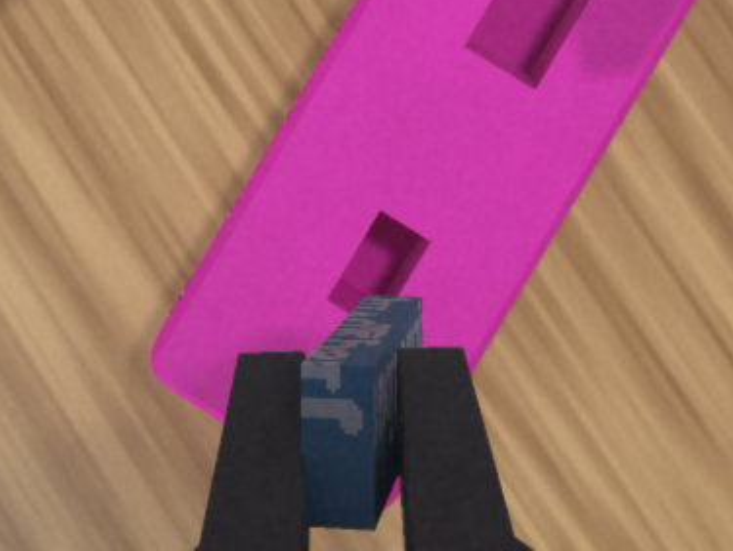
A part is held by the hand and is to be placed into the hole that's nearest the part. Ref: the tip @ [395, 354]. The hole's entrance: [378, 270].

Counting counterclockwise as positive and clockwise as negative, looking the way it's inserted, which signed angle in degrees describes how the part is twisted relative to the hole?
32°
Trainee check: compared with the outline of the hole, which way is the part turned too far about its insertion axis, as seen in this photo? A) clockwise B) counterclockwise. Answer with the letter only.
B
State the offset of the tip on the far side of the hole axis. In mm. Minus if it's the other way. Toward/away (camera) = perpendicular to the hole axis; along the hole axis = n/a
-0.3
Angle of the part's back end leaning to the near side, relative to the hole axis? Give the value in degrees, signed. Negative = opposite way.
11
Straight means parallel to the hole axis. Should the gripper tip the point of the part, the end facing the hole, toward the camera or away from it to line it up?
Toward the camera
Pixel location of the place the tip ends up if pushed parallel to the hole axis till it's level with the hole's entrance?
[399, 270]
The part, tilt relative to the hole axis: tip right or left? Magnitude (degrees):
Right, 7 degrees
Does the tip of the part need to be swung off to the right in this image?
No.
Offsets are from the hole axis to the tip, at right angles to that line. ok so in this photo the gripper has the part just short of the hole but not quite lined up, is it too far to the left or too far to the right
too far to the right
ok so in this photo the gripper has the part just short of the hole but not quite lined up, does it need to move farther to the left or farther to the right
farther to the left
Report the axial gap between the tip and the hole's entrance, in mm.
27.0 mm
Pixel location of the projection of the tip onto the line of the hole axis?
[370, 355]
